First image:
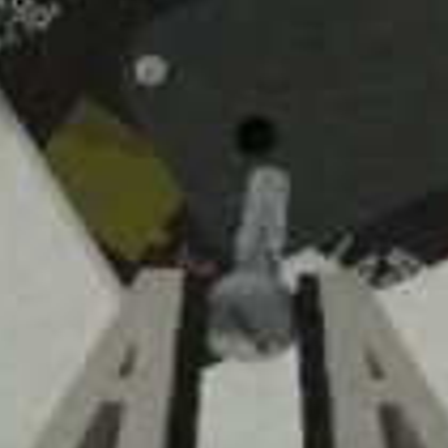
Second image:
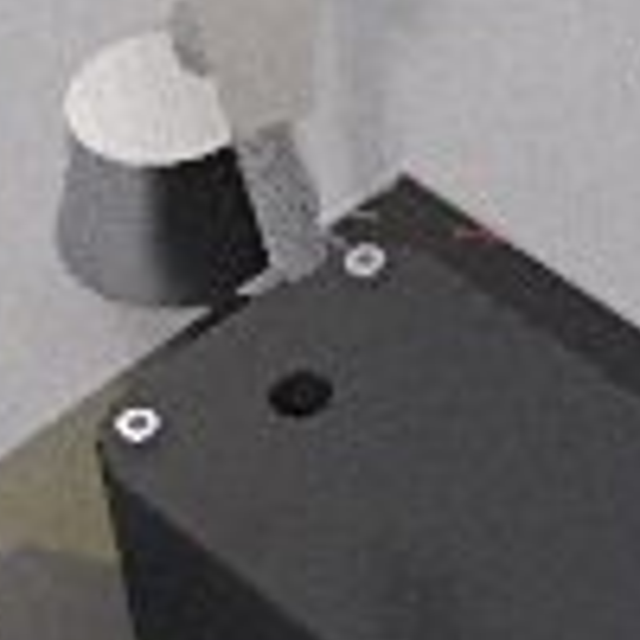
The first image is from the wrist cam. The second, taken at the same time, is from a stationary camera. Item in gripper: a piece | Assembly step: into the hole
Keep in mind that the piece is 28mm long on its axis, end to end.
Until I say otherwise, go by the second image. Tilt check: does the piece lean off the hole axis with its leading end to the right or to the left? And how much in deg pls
right, 7 degrees
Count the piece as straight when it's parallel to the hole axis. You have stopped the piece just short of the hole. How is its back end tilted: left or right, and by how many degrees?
Left, 7°
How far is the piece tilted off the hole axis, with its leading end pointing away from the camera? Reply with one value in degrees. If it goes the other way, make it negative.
-3
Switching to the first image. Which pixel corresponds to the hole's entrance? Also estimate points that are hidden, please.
(255, 136)
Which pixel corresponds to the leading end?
(268, 184)
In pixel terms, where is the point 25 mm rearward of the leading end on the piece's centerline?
(252, 309)
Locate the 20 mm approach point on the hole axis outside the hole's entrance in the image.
(253, 200)
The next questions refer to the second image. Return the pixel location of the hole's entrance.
(301, 394)
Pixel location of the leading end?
(299, 259)
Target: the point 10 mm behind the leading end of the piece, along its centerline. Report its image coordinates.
(272, 174)
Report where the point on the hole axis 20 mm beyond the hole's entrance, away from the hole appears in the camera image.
(277, 235)
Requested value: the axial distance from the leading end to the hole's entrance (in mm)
18.3 mm
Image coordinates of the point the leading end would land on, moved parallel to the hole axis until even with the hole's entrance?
(320, 404)
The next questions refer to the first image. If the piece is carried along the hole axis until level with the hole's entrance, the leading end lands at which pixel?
(269, 127)
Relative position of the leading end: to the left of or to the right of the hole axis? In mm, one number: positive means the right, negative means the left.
1.8
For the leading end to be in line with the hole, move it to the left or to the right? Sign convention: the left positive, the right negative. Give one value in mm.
1.8
